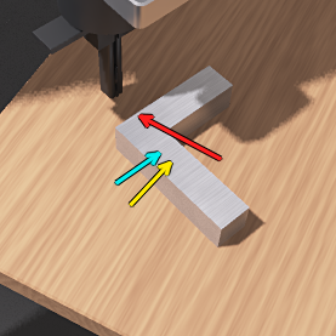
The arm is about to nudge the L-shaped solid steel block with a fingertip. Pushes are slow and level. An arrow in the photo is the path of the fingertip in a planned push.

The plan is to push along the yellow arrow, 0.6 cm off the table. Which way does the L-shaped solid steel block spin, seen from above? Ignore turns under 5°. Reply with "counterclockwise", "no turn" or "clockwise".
no turn
